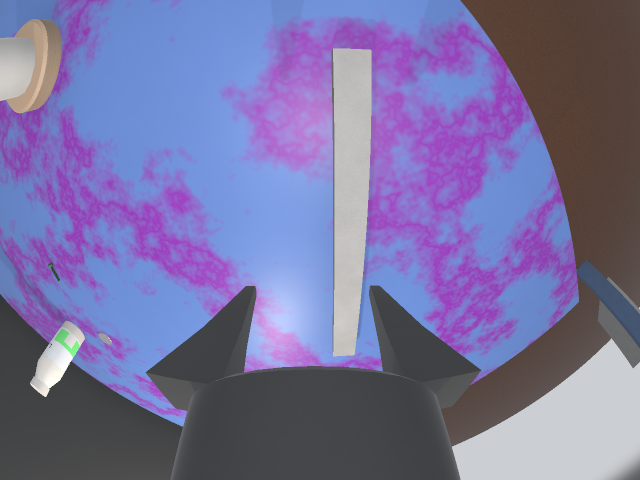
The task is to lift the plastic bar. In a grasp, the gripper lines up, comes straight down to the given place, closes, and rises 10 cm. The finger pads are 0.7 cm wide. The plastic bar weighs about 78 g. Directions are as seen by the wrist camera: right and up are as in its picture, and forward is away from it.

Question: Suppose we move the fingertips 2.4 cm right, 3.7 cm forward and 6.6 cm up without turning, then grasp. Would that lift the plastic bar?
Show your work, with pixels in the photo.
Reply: Open fingertips: (304, 181) and (393, 183)
Their height above the table: 0.5 cm
Way in: clear.
The fingers overlap it by 1.0 cm from their tips.
Width at the pads: 2.2 cm
Once gripped, the pads press on it head-on.
Weight: about 78 g
Center of mass: (348, 241), 4.5 cm horizontally from the middle of where it's gripped
The pads can hold that.
Answer: Yes.

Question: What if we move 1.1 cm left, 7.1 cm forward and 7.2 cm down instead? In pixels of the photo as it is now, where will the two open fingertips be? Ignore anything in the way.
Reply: (267, 355) and (338, 355)

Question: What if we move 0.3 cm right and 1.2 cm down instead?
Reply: (261, 311) and (373, 310)

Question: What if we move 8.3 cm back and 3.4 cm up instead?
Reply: (173, 210) and (435, 209)

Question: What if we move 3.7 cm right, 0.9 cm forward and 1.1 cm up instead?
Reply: (323, 268) and (426, 266)
